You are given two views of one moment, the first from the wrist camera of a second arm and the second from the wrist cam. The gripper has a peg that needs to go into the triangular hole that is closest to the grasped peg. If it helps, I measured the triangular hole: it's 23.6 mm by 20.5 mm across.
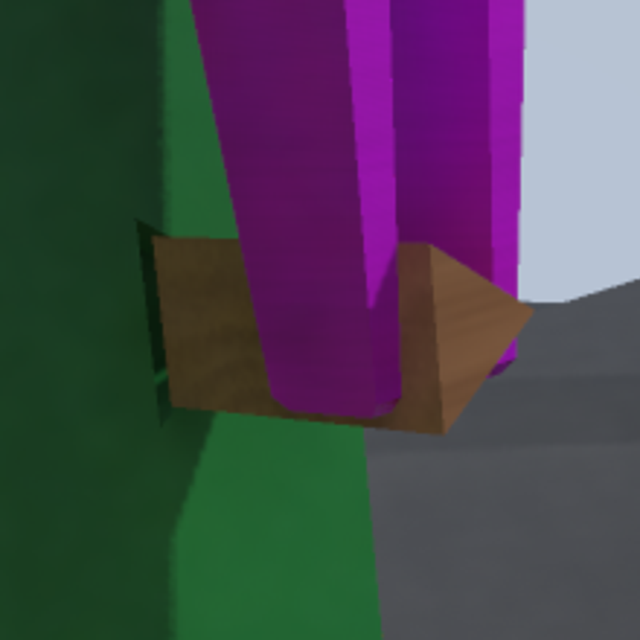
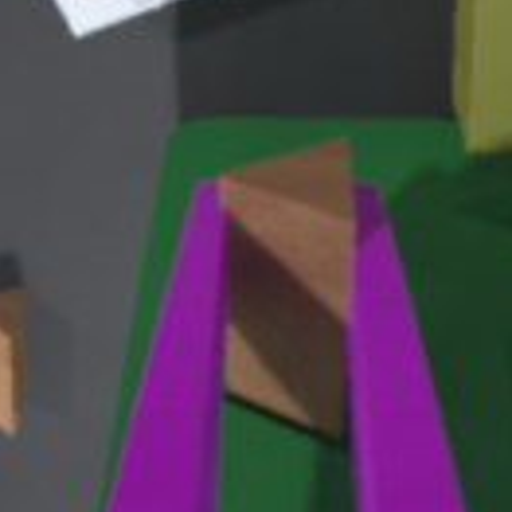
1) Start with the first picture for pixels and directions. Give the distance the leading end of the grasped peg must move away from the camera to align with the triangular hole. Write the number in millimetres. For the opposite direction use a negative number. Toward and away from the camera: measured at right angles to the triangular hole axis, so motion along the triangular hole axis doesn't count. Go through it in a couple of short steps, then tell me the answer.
The first picture: tip at (197, 313), triangular hole at (191, 313)
The second picture: tip at (301, 389), triangular hole at (300, 394)
Let g be the gap along the axis, d the offset away from the first picture's camera, and s the offset downward in the first picture
s ≈ 0.0 mm
In the first picture it looks 0.6 mm out along the axis: 0.7 g + 0.71 d = 0.6
In the second picture it looks 0.2 mm across the axis (right is positive): -0.98 d + 0.2 s = 0.2
Solving: g = 1.1 mm, d = -0.2 mm
Answer: 0.2
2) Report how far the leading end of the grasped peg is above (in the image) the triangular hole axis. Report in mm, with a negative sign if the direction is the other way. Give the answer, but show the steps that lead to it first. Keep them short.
Tip at (197, 313), triangular hole at (191, 313)
Gap along the axis ≈ 1.1 mm
Pushed straight in, it lands at (190, 312)
Its miss has a component of 0.2 px toward the top of the picture
Scale that way ≈ 8.85 px/mm
Offset = 0.2 / 8.85 = 0.0 mm
Answer: 0.0
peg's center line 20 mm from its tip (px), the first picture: (330, 321)
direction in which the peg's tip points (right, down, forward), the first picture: [-0.76, -0.10, 0.64]
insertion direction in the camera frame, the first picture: [-0.76, -0.09, 0.65]
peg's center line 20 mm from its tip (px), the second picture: (304, 290)
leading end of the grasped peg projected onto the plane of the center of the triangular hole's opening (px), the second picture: (301, 394)
